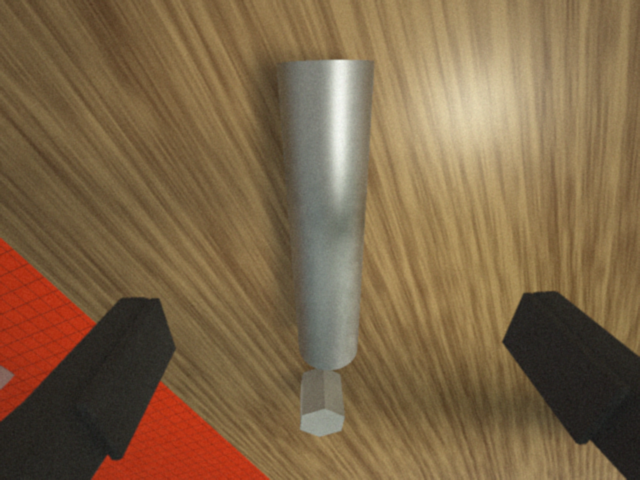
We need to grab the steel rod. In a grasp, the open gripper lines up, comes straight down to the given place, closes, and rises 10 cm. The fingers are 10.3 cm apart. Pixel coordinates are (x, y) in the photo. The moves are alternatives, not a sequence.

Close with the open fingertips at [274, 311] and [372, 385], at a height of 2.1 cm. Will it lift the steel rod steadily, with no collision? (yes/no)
no

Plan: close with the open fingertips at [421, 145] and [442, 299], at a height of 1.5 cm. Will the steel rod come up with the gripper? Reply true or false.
false
